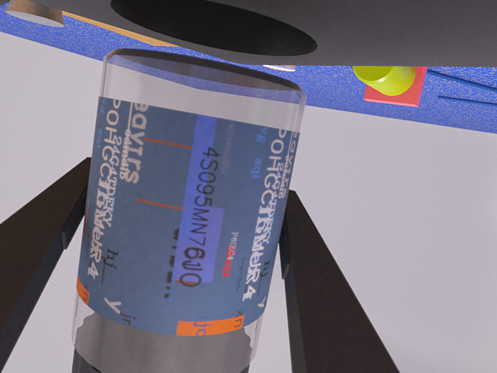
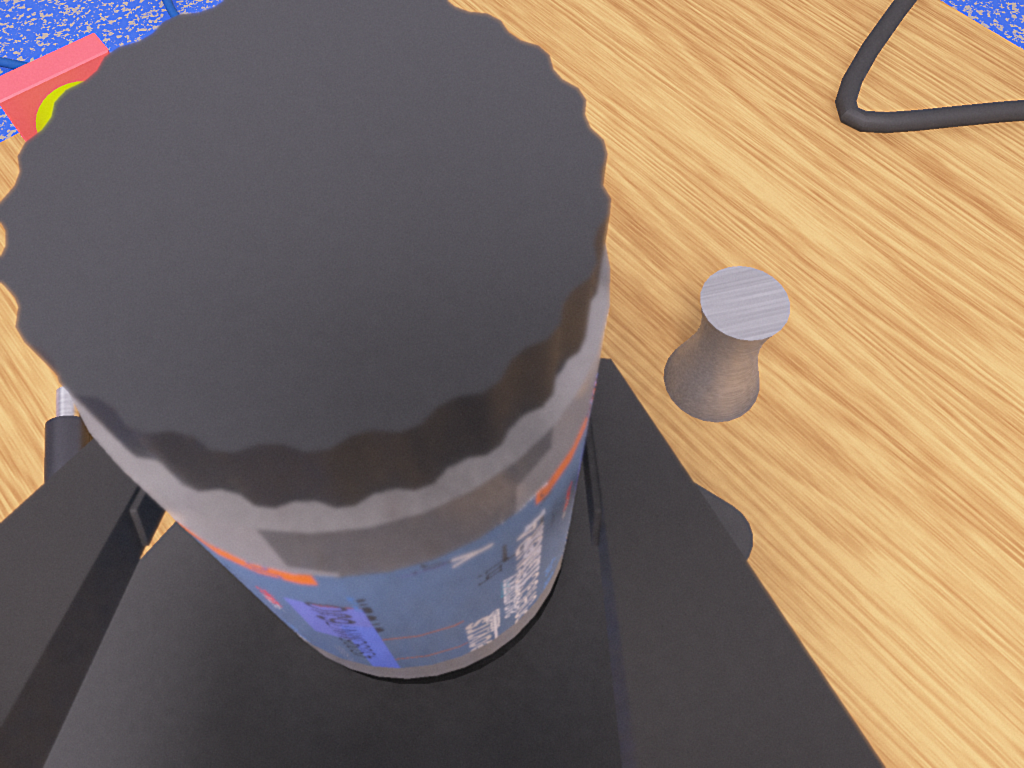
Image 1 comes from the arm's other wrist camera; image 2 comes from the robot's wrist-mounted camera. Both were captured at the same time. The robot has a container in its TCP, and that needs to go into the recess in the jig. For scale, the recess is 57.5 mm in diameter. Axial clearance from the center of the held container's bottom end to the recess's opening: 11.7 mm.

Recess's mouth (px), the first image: (216, 31)
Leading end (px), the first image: (209, 72)
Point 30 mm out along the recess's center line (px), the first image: (199, 136)
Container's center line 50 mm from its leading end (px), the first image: (182, 240)
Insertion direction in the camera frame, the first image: [0.18, -0.97, -0.15]
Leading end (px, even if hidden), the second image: (415, 521)
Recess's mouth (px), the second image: (421, 533)
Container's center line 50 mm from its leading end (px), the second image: (377, 398)
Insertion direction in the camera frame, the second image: [0.00, 0.48, 0.88]
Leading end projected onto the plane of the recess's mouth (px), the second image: (421, 541)
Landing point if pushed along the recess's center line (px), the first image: (216, 29)
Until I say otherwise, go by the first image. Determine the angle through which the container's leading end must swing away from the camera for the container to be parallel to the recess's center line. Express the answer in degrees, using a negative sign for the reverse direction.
0.0
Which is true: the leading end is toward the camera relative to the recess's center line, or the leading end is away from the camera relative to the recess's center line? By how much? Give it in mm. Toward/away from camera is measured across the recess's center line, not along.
Toward, 2 mm
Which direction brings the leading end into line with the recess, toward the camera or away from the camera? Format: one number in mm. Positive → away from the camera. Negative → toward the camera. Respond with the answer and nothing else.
2
